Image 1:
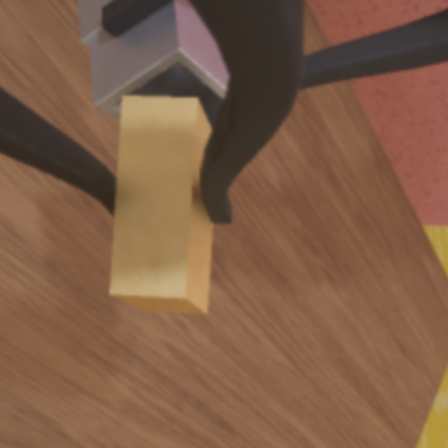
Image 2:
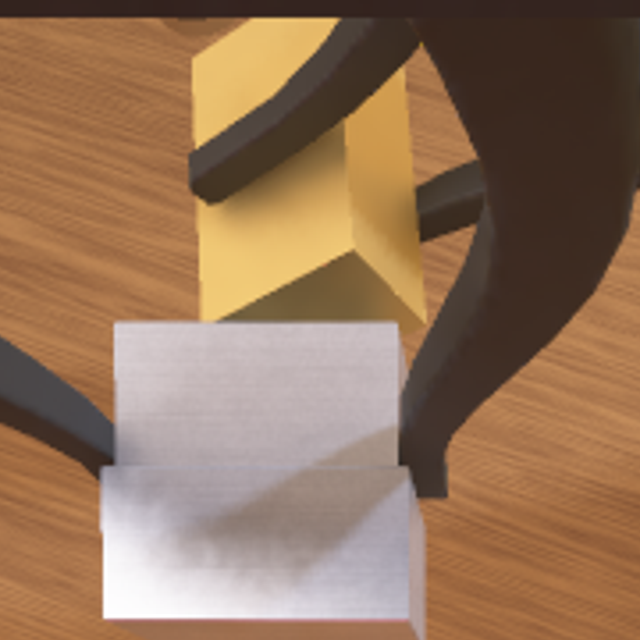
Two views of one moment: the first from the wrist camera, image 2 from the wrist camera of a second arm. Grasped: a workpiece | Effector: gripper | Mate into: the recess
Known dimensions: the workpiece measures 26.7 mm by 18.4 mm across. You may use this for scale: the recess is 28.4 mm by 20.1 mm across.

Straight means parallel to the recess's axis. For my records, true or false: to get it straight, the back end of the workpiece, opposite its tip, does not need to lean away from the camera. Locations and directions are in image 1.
True
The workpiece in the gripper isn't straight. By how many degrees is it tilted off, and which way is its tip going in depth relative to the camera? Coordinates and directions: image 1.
14°, tip toward the camera
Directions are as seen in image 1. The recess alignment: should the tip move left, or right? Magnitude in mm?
3.3 mm right
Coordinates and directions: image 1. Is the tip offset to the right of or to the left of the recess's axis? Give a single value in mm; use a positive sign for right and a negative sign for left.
-3.3
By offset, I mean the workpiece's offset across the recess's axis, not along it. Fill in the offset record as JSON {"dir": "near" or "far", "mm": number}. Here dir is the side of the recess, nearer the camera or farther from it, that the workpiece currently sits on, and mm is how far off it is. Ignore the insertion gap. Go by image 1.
{"dir": "near", "mm": 4.7}
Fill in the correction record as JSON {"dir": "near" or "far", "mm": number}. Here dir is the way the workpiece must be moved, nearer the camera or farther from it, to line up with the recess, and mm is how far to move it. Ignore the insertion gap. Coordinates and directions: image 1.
{"dir": "far", "mm": 4.7}
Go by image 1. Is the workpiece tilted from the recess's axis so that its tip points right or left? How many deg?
9° right
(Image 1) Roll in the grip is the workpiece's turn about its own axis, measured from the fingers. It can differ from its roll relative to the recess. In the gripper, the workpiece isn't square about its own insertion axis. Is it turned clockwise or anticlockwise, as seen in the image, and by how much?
anticlockwise, 4°
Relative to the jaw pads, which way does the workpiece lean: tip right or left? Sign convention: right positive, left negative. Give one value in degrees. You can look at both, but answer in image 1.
3
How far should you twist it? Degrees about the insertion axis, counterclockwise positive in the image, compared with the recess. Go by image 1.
+28
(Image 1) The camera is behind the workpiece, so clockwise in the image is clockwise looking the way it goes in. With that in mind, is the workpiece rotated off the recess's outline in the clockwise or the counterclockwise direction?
It's rotated off in the clockwise direction.
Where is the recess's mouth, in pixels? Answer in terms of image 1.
(186, 117)
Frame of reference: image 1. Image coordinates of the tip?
(173, 121)
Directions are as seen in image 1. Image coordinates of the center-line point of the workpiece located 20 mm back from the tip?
(168, 198)
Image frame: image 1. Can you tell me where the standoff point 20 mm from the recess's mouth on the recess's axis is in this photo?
(193, 182)
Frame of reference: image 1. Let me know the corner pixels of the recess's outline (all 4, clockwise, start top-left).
(119, 107), (178, 69), (247, 126), (192, 156)
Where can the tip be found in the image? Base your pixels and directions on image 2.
(315, 326)
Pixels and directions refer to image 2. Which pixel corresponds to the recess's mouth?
(276, 361)
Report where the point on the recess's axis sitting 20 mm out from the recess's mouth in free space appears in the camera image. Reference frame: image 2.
(275, 220)
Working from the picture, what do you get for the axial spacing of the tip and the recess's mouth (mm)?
4.8
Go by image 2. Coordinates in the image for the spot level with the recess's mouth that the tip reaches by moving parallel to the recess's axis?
(316, 360)
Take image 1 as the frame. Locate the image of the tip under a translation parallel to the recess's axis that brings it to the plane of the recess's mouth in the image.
(172, 105)
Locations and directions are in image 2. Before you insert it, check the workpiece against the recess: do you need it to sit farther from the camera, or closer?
Farther
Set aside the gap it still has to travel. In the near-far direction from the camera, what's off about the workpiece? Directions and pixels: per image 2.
It's too near the camera.
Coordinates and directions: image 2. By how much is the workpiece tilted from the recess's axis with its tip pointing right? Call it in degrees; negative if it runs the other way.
2
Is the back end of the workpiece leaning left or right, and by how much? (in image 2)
Left, 2°
